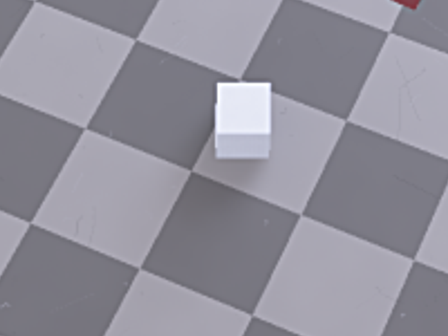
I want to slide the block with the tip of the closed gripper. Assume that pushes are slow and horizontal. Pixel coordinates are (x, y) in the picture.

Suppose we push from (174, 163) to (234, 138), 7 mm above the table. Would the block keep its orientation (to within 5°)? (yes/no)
no
